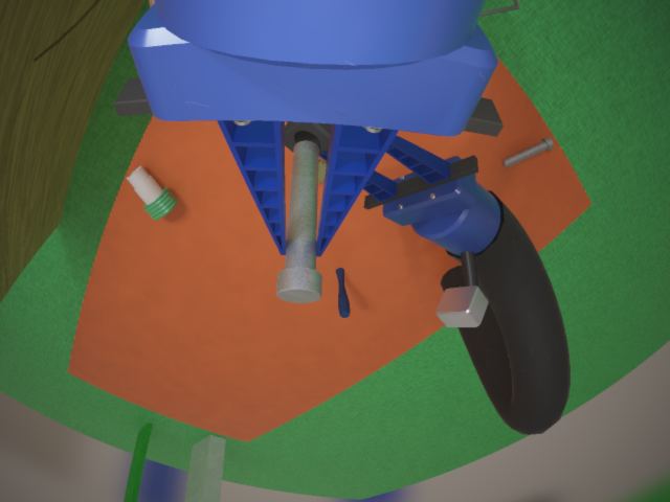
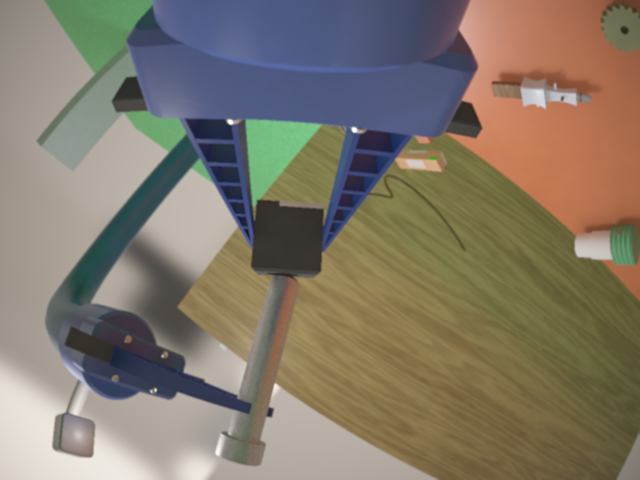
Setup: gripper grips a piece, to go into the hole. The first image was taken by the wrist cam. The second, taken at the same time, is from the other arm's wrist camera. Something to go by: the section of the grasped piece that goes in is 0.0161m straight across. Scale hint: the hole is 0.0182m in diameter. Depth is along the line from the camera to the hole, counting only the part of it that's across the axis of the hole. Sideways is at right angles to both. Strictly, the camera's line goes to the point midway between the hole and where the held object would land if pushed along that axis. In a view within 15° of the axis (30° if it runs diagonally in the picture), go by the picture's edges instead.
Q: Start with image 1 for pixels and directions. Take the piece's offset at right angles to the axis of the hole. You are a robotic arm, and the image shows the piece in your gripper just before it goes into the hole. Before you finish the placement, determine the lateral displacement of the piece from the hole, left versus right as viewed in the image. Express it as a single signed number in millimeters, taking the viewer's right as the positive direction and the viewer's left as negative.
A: +1.5 mm
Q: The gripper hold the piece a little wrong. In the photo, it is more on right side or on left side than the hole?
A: Right side
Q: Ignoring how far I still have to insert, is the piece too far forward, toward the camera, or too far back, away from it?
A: It's too far back.
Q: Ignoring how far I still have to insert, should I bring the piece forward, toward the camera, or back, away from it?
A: I should bring it forward.
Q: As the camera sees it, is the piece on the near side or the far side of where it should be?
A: the far side
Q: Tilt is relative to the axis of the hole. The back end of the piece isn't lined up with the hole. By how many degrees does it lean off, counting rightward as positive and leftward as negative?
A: +19°
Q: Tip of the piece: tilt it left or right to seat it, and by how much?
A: Right by 19°
